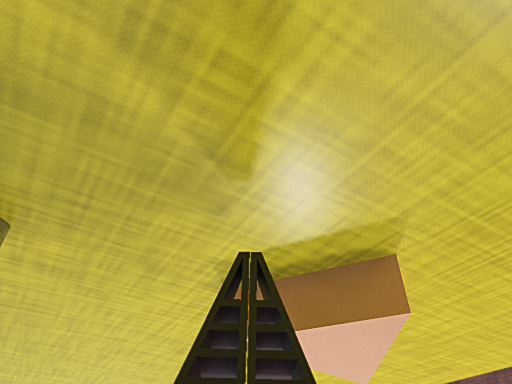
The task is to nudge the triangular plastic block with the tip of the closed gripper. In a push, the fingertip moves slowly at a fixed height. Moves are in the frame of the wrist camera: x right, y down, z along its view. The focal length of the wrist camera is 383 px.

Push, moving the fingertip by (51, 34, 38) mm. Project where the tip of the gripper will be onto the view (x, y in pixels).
(374, 326)

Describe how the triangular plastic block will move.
It slides, and turns clockwise by about 30° (seen from above).
